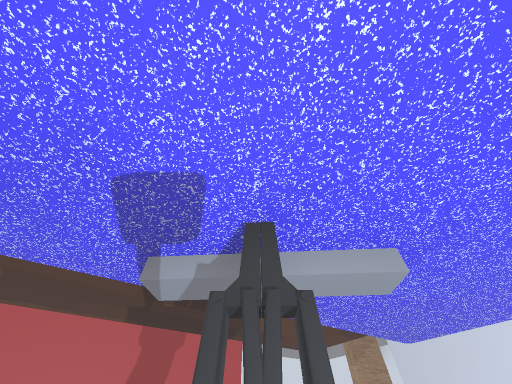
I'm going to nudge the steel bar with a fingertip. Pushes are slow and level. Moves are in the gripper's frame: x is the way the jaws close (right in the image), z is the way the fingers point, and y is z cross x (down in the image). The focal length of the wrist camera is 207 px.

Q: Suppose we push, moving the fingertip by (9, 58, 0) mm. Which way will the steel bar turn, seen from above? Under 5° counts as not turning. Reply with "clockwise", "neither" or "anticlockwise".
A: neither

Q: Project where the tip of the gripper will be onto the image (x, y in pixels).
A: (271, 273)

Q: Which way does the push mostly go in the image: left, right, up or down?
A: down

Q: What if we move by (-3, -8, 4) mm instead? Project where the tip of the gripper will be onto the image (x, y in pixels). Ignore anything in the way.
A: (255, 217)
